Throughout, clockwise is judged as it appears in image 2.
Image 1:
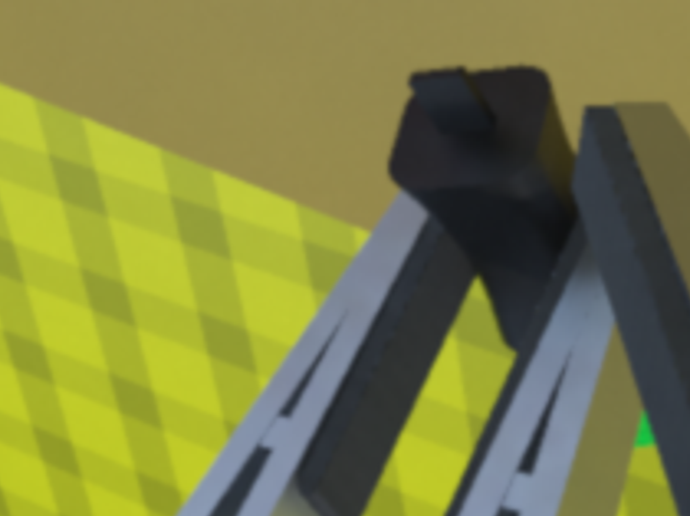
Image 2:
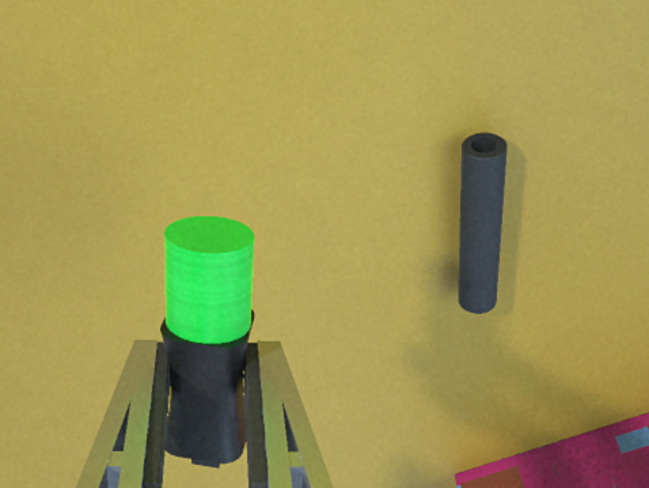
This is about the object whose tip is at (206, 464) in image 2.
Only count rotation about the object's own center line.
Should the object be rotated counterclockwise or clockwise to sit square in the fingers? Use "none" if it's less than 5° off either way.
Counterclockwise
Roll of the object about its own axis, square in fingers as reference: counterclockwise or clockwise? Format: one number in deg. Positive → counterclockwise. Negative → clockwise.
-13
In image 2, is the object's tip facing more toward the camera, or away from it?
Away
